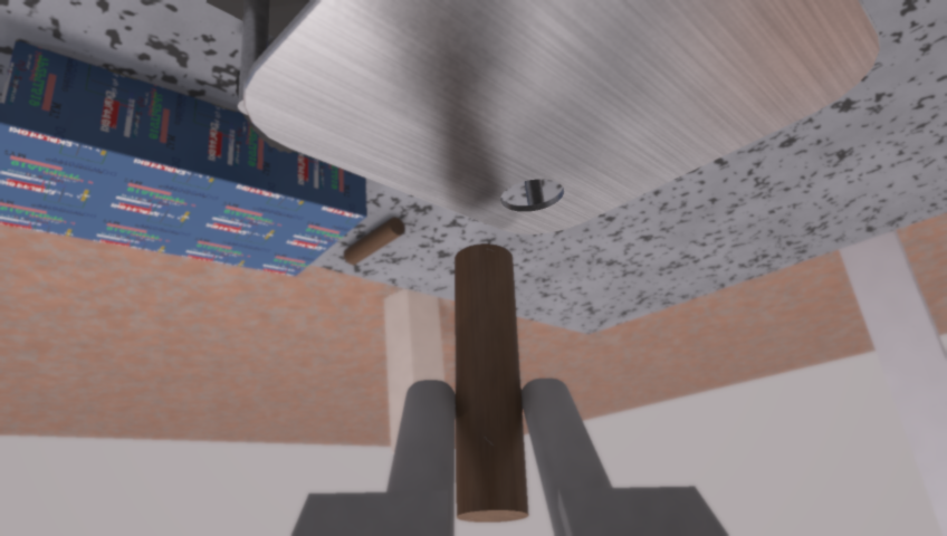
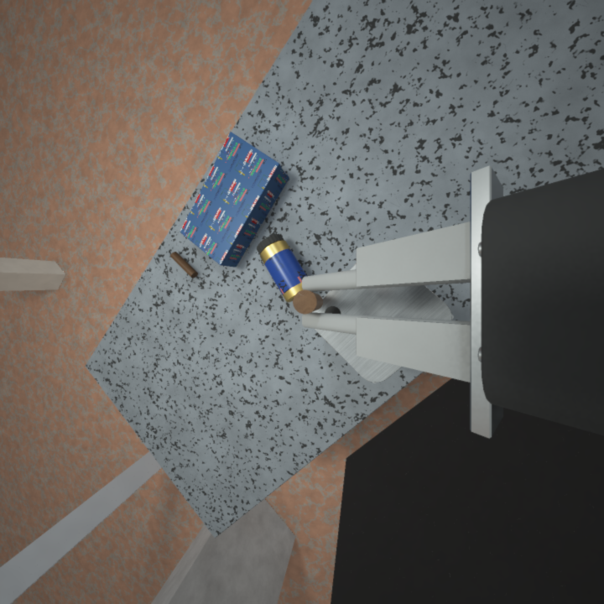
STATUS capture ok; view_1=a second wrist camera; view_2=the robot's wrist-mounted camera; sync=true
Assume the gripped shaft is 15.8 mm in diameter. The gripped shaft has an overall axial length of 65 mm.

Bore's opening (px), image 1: (532, 196)
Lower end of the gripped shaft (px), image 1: (483, 259)
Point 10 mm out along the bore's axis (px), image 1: (537, 231)
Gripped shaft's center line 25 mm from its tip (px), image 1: (486, 345)
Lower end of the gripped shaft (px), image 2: (314, 301)
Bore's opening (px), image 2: (332, 314)
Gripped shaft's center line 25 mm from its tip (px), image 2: (311, 301)
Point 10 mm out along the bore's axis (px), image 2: (331, 315)
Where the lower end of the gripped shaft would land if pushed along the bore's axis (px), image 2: (316, 301)
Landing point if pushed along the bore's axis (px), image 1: (480, 228)
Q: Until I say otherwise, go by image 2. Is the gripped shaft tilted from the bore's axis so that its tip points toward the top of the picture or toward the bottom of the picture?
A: Down
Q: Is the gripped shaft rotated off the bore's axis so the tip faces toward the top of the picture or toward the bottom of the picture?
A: Down
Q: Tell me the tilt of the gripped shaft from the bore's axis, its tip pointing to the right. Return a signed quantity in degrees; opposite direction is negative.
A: -7
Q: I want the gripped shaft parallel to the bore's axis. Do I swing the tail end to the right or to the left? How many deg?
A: 7° left
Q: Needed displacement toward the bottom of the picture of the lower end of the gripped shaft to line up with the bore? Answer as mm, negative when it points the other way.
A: +12.5
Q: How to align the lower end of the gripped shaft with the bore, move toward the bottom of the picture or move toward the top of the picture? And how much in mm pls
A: 12.5 mm down
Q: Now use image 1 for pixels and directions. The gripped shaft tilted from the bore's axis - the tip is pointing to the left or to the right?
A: Right
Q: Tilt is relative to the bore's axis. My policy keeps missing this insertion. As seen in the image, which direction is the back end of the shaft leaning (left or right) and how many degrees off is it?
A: Left, 4 degrees
